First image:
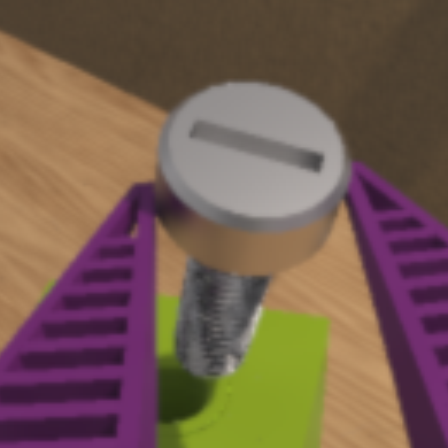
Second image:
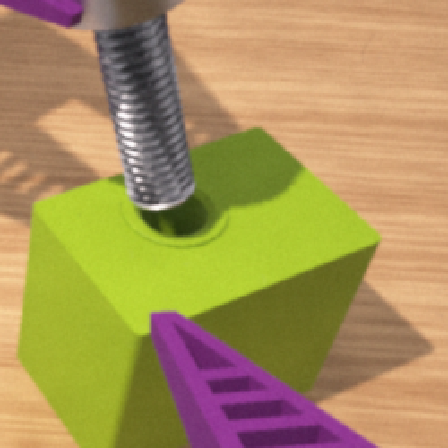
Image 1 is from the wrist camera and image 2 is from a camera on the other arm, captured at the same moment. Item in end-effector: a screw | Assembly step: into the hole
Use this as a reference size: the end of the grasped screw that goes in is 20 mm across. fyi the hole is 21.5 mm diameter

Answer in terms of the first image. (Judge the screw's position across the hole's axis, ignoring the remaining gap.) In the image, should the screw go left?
Yes
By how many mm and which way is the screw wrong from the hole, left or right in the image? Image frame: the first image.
11.5 mm right
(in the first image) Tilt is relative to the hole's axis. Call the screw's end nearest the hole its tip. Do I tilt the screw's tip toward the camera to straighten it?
Yes.
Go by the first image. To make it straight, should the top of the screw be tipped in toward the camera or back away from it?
It should be tipped 17 degrees back away from the camera.
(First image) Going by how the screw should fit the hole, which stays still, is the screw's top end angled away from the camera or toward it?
The top end is angled 17 degrees toward the camera.
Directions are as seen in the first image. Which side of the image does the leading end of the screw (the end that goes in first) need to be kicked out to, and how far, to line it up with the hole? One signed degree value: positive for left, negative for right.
-7°
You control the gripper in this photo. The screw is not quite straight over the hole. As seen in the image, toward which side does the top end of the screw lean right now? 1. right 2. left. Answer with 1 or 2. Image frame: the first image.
1
